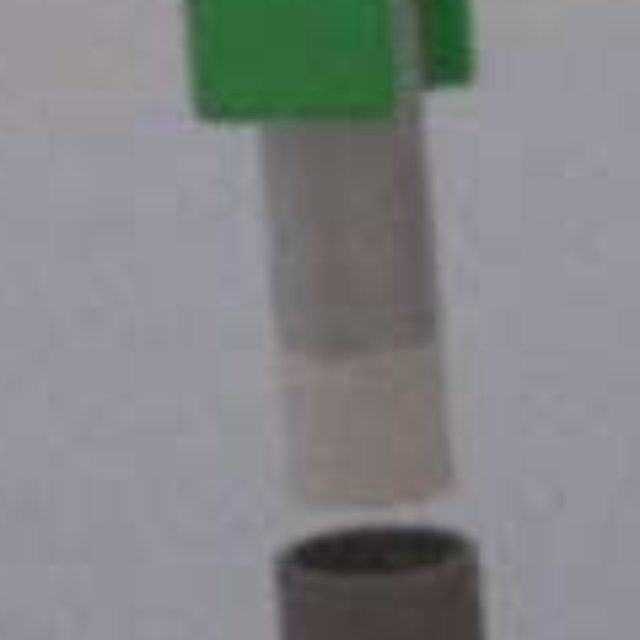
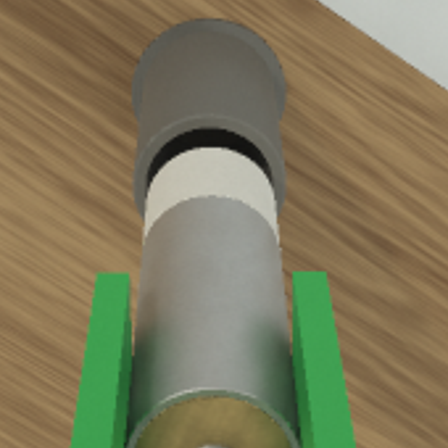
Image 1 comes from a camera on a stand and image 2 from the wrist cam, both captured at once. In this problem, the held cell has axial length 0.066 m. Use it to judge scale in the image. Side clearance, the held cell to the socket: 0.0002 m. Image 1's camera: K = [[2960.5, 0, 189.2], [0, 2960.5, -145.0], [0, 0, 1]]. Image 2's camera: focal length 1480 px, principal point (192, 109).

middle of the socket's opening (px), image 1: (375, 551)
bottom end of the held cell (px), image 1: (372, 491)
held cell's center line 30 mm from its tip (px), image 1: (349, 221)
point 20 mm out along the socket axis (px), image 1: (361, 372)
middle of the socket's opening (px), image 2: (209, 187)
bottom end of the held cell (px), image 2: (210, 206)
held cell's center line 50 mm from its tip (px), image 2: (212, 390)
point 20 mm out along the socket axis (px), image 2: (209, 246)
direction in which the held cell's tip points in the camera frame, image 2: [0.01, -0.35, 0.94]
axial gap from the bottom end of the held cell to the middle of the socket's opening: 6.7 mm
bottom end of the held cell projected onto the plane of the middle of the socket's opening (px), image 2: (210, 187)
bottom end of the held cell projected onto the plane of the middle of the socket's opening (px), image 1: (376, 551)
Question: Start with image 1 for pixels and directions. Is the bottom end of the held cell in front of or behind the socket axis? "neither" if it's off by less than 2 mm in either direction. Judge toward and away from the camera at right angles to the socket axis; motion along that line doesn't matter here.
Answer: neither
